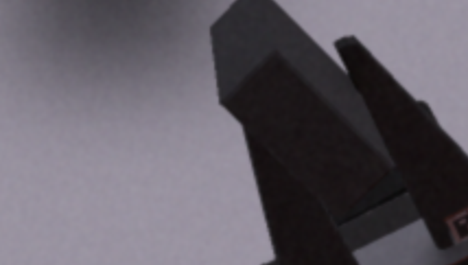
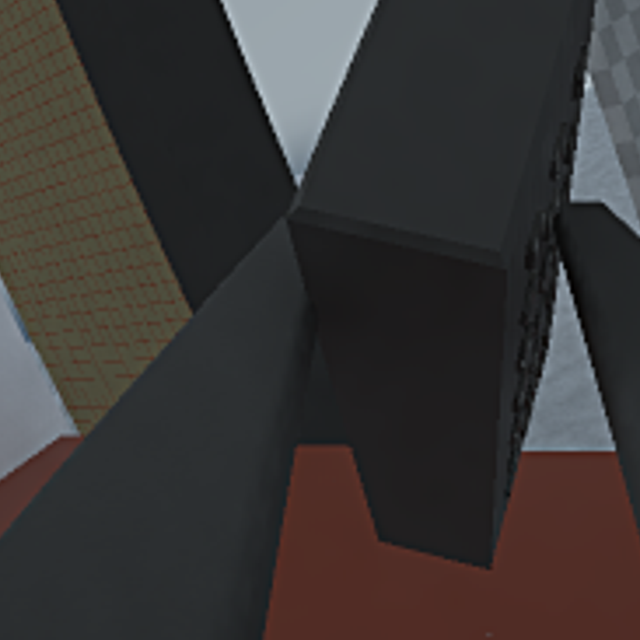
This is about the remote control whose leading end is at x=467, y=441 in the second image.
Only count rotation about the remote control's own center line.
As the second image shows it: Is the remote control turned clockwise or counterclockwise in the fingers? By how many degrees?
18° clockwise
